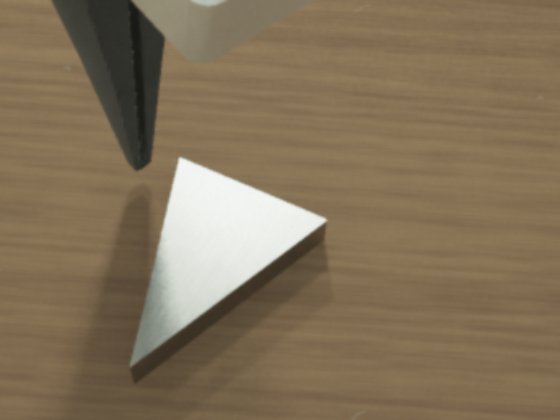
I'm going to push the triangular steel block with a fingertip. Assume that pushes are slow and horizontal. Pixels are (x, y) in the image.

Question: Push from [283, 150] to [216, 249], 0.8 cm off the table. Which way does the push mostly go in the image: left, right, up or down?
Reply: down

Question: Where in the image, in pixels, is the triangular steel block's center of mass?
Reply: [215, 252]

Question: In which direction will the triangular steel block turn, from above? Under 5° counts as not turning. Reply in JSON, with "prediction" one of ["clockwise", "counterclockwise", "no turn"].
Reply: {"prediction": "no turn"}
